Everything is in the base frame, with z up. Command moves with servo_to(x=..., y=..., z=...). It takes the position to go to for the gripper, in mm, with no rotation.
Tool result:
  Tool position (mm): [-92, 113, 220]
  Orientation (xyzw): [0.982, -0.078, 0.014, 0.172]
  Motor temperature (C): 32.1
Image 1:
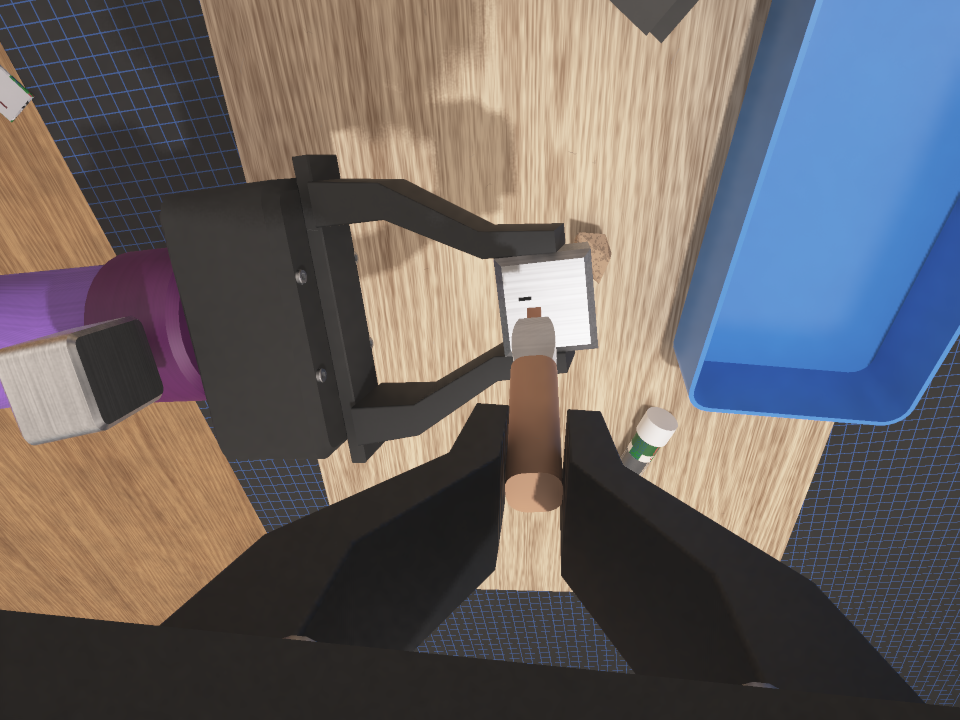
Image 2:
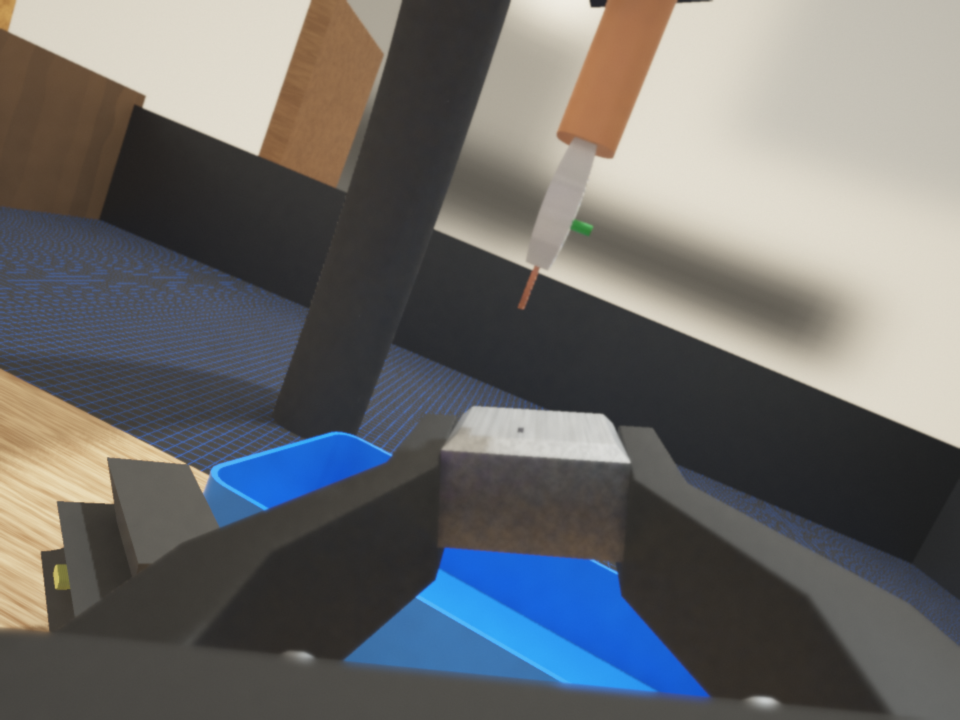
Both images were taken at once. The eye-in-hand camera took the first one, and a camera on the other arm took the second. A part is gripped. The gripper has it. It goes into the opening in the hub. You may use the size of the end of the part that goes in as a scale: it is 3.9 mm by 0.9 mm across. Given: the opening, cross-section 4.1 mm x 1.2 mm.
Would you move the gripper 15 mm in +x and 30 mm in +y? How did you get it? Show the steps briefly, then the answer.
Now at [-92, 113, 220]
Move by [15, 30, 0]
x: -92 + 15 = -77
y: 113 + 30 = 143
z: 220 + 0 = 220
Answer: servo_to(x=-77, y=143, z=220)
